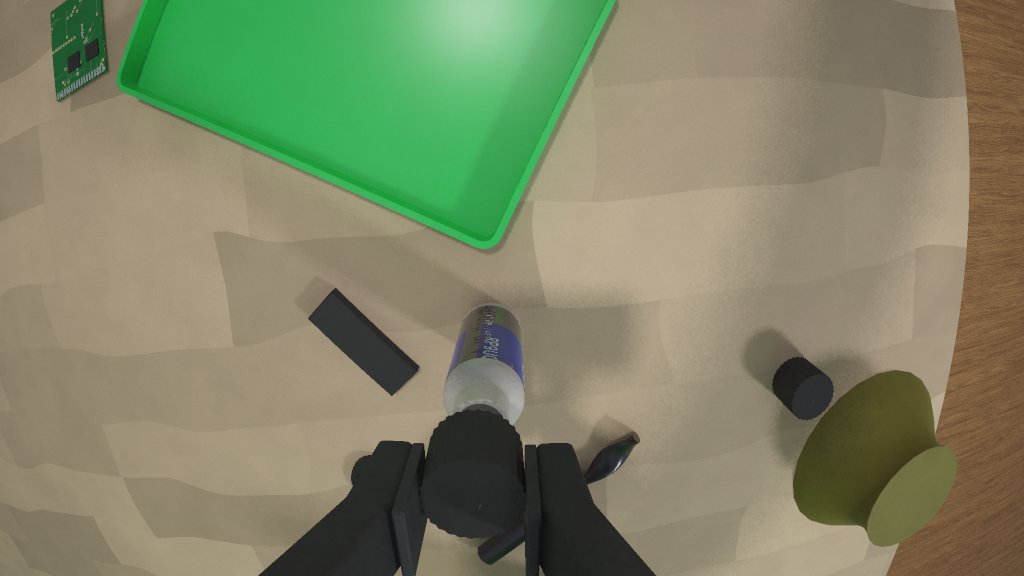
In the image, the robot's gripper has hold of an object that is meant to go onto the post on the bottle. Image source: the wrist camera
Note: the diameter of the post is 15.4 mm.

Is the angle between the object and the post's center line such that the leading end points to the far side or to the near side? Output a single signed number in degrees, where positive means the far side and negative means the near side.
-1
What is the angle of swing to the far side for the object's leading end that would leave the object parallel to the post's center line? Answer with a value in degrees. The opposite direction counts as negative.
+1
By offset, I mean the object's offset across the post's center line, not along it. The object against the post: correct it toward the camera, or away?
away
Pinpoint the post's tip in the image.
[480, 424]
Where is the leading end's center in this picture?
[475, 449]
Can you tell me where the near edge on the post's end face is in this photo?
[483, 399]
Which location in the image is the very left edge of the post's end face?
[451, 421]
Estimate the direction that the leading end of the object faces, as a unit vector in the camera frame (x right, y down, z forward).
[-0.02, -0.29, 0.96]
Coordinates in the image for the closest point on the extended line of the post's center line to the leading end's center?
[477, 453]
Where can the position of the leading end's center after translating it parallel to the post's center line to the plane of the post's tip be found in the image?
[479, 420]
